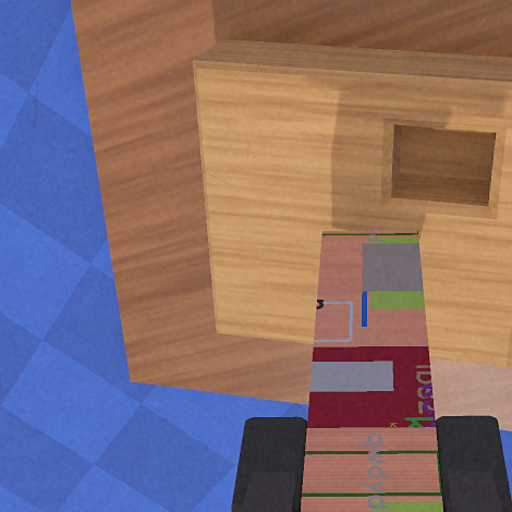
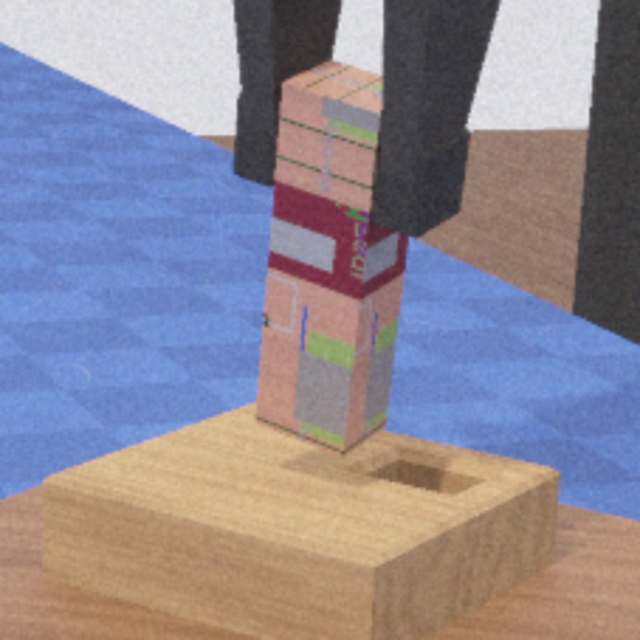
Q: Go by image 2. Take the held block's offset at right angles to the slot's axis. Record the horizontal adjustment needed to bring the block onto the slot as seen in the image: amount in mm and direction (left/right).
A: 20 mm right

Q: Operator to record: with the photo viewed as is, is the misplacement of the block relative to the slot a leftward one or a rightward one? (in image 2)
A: Leftward

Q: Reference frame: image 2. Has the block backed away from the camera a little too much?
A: No

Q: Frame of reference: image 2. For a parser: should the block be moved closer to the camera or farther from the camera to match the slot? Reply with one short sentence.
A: It should be moved farther from the camera.

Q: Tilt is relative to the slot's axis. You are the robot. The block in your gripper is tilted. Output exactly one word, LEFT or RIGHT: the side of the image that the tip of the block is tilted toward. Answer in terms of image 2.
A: LEFT

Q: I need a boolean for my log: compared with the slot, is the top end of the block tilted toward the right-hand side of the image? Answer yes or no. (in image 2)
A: yes

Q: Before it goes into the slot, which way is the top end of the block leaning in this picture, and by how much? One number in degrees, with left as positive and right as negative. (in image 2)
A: -3°

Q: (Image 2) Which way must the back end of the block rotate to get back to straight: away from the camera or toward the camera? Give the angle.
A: Away from the camera, 13°
